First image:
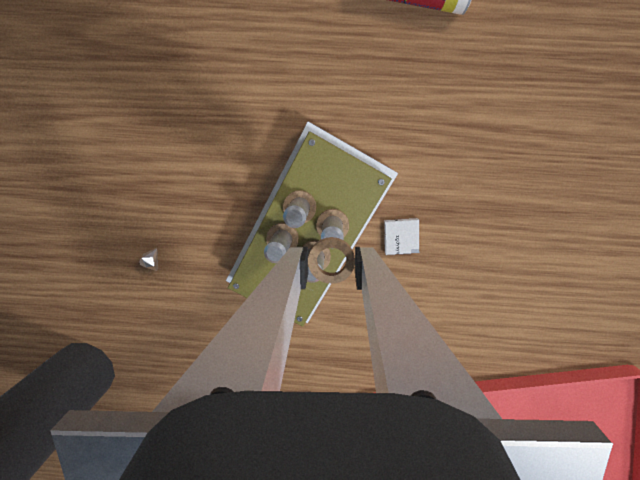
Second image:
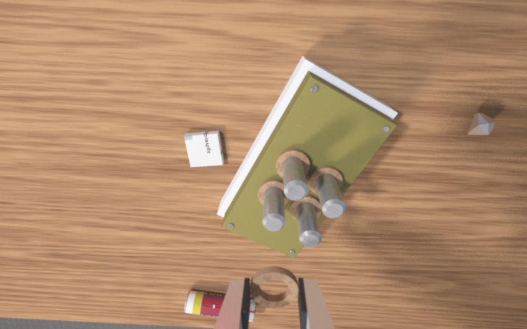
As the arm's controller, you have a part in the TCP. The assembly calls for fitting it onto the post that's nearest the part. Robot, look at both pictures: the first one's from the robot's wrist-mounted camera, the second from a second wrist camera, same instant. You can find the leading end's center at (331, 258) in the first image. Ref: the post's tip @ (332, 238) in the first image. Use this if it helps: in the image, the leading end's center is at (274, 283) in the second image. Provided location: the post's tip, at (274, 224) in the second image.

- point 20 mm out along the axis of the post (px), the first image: (331, 247)
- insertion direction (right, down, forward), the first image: [0.04, -0.27, 0.96]
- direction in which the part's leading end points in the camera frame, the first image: [0.04, -0.29, 0.96]
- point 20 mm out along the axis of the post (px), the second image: (274, 247)
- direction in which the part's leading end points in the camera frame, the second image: [0.03, -0.42, 0.91]
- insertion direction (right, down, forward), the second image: [0.03, -0.45, 0.89]
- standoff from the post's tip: 44.2 mm
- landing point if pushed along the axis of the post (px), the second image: (273, 226)
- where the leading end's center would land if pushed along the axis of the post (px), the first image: (332, 236)
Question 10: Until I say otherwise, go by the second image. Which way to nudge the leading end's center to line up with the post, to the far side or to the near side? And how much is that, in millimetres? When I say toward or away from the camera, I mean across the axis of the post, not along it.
near side, 1.4 mm
